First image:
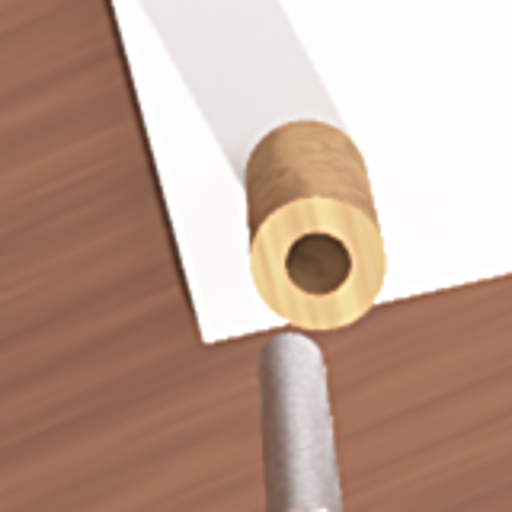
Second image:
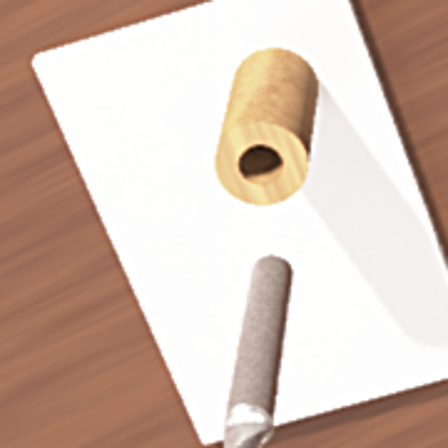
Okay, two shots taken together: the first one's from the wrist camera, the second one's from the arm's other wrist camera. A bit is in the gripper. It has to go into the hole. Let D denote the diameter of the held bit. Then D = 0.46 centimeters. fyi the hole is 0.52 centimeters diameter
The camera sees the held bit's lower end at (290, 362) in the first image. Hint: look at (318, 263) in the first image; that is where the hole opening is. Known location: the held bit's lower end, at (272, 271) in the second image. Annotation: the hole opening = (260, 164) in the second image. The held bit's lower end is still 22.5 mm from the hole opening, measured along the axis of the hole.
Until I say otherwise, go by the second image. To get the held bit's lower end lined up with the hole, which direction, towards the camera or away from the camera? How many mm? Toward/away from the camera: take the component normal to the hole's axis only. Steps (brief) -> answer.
The second image: leading end at (272, 271), hole at (260, 164)
The first image: leading end at (290, 362), hole at (318, 263)
Let g be the gap along the axis, d the offset away from the second image's camera, and s the offset to the right in the second image
s ≈ 3.2 mm
In the second image it looks 10.5 mm out along the axis: 0.46 g + 0.89 d - 0.01 s = 10.5
In the first image it looks 6.4 mm out along the axis: 0.34 g - 0.87 d - 0.35 s = 6.4
Solving: g = 22.6 mm, d = 0.2 mm
Final answer: Towards, 0.2 mm
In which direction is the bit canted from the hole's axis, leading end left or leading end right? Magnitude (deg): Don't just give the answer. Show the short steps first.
Leading end at (272, 271)
20 mm back along its center line: (255, 380)
If it were straight, that would be at (255, 380)
The difference has a component of 0.0 px left
At about 10.73 px/mm, that's 0.0 / 10.73 = 0.0 mm
Its back end leans asin(0.0 / 20) = 0° that way
Final answer: 0 degrees
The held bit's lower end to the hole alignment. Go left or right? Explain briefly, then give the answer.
Leading end at (272, 271), hole at (260, 164)
Gap along the axis ≈ 22.5 mm
Pushed straight in, it lands at (288, 170)
Its miss has a component of 27.9 px right
Scale that way ≈ 8.86 px/mm
Offset = 27.9 / 8.86 = 3.1 mm
Final answer: Left
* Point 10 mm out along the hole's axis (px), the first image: (324, 310)
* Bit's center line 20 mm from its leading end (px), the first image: (302, 487)
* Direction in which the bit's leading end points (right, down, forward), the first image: [0.06, -0.14, 0.99]
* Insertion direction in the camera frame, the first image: [0.06, -0.14, 0.99]
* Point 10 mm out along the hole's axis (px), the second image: (253, 207)
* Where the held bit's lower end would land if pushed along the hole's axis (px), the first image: (279, 252)
